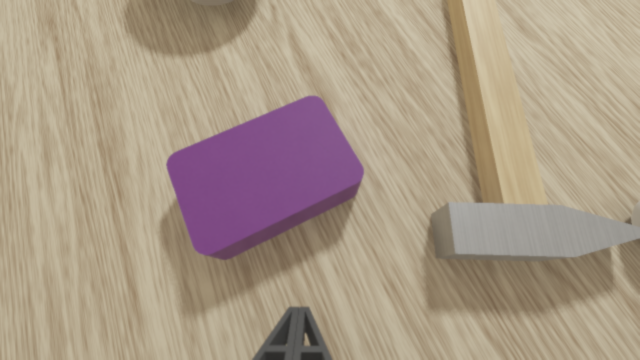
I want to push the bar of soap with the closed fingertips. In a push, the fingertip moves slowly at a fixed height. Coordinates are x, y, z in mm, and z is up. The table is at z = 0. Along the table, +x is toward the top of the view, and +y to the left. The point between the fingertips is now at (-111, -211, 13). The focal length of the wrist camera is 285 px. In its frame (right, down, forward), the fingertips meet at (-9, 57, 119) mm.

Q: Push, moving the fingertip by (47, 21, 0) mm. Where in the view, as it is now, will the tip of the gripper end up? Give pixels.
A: (257, 207)

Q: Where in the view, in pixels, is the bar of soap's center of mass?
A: (268, 176)

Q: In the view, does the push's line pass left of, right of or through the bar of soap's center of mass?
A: Left of it

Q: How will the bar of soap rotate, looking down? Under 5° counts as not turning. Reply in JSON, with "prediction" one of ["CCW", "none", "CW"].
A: {"prediction": "CW"}
